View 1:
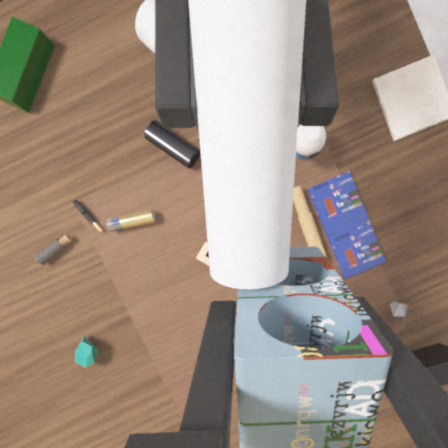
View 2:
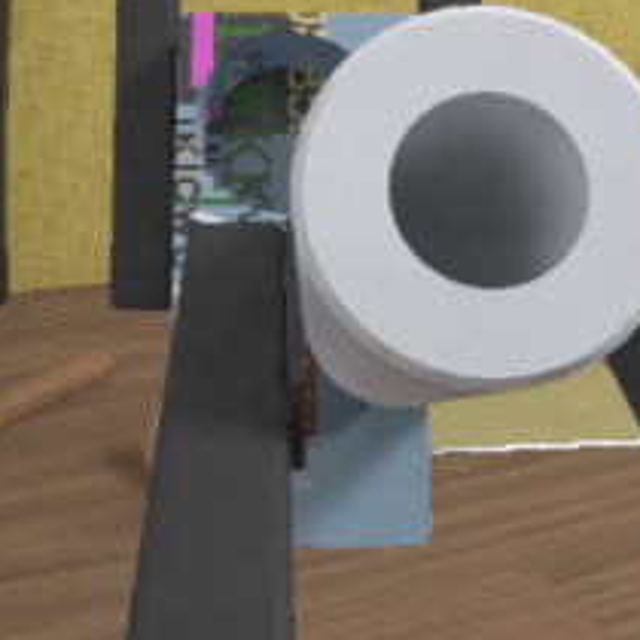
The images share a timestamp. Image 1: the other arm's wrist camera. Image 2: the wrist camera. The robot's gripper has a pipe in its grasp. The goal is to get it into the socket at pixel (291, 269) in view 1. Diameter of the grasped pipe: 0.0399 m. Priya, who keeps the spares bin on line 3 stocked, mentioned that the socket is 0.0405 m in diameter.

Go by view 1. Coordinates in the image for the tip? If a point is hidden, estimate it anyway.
(249, 270)
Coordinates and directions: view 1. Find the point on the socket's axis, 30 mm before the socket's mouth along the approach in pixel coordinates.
(293, 214)
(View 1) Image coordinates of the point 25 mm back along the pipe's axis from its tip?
(249, 222)
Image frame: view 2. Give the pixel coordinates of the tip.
(400, 308)
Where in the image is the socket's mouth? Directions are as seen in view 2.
(288, 348)
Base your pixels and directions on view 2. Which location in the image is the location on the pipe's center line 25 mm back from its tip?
(410, 294)
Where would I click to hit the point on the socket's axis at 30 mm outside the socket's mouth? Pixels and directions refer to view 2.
(287, 344)
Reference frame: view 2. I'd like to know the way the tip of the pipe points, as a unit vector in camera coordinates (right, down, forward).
[-0.02, 0.22, 0.98]
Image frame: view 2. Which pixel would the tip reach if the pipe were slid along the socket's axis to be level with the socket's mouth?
(398, 309)
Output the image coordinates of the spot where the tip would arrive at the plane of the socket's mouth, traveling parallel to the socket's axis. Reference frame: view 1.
(249, 276)
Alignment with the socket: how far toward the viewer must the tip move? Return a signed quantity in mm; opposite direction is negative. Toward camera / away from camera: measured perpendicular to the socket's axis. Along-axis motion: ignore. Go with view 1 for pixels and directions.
-9.8
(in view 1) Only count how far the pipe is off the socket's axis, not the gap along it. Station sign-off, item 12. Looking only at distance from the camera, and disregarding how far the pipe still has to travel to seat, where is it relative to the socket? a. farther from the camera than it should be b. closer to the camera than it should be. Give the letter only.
b
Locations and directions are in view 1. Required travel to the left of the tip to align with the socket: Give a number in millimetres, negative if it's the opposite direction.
-22.2
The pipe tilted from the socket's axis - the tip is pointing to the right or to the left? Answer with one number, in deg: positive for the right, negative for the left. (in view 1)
-1
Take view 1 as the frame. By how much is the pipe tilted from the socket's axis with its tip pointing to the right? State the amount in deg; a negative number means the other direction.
-1
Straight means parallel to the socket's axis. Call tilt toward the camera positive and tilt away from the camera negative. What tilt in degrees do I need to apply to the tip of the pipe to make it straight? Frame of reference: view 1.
+2°
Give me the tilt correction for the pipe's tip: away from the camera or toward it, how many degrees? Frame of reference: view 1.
Toward the camera, 2°
